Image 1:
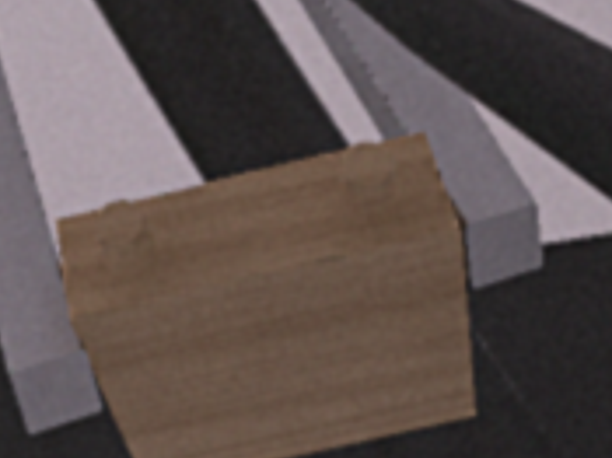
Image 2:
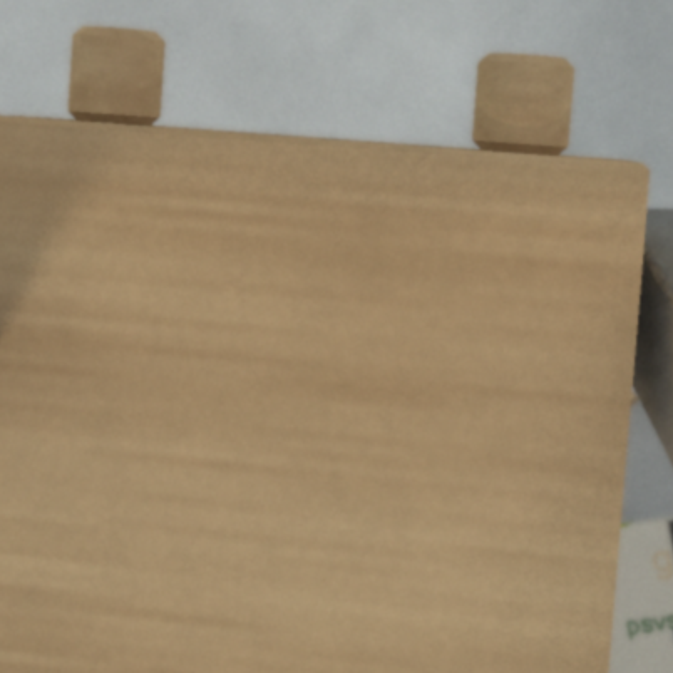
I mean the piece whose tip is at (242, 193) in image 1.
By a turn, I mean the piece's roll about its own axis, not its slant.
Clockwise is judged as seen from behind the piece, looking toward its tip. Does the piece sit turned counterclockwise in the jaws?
yes
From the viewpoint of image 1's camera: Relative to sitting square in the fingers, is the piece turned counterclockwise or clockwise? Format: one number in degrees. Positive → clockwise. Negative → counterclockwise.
7.3
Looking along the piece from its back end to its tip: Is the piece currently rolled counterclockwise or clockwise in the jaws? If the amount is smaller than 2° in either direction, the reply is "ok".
counterclockwise
